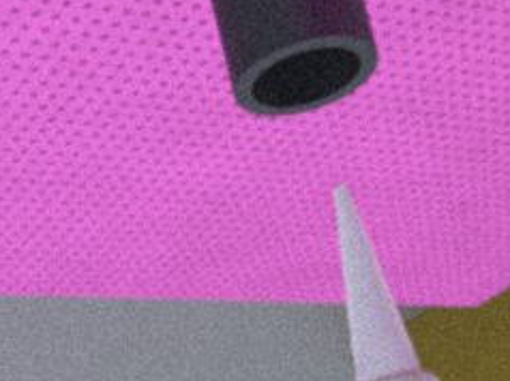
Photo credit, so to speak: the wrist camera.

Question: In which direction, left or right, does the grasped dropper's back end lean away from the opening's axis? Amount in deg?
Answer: 0 deg
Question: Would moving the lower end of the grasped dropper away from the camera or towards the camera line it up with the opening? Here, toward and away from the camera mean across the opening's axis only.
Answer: away
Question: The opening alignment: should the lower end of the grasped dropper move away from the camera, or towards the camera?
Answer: away
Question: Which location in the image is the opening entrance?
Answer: (306,78)
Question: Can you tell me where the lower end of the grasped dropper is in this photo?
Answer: (340,187)
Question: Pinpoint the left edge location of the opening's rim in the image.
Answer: (251,95)
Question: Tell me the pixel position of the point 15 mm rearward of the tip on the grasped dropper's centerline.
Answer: (367,294)
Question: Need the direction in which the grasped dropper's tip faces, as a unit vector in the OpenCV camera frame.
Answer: [-0.20, -0.96, 0.21]
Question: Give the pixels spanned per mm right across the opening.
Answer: 7.7
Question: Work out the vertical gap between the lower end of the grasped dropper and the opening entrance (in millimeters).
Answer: 16.6 mm
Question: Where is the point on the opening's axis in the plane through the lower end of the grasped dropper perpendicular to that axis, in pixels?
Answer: (335,192)
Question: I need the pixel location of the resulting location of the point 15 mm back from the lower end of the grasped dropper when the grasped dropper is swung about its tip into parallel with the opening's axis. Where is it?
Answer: (367,295)
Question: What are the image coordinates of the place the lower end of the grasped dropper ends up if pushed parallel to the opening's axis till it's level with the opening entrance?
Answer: (311,72)
